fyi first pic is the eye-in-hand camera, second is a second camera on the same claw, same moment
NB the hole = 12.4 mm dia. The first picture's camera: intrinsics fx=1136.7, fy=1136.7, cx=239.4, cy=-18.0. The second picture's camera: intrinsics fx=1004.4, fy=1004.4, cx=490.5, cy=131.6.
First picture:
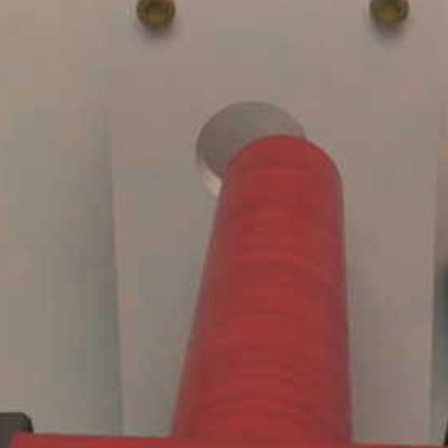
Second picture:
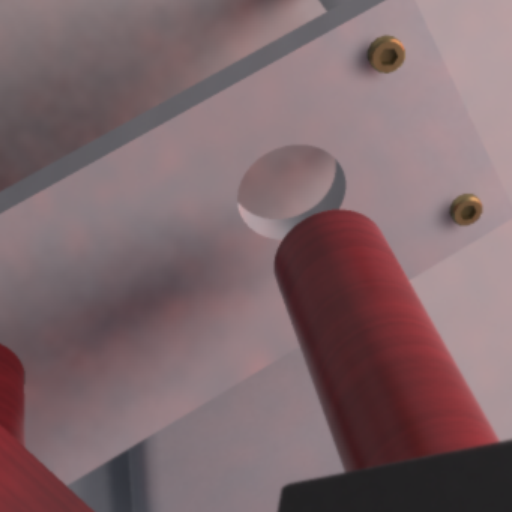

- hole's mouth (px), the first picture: (252, 154)
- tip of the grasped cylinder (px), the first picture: (281, 191)
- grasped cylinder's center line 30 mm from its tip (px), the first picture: (267, 363)
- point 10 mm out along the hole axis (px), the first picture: (250, 194)
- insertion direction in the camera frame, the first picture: [0.03, -0.24, 0.97]
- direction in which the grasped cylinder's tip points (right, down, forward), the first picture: [0.07, -0.24, 0.97]
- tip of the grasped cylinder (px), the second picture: (331, 259)
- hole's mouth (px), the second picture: (292, 193)
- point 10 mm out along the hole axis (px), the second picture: (314, 240)
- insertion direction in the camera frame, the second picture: [-0.39, -0.44, 0.81]
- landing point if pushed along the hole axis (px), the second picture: (308, 210)
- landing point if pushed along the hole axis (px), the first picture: (280, 151)

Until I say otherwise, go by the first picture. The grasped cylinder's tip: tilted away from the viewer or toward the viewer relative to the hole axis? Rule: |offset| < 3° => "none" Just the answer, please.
none

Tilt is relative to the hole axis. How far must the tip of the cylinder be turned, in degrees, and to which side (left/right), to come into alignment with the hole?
3 degrees, left

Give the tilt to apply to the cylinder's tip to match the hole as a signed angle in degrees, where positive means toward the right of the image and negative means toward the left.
-3°
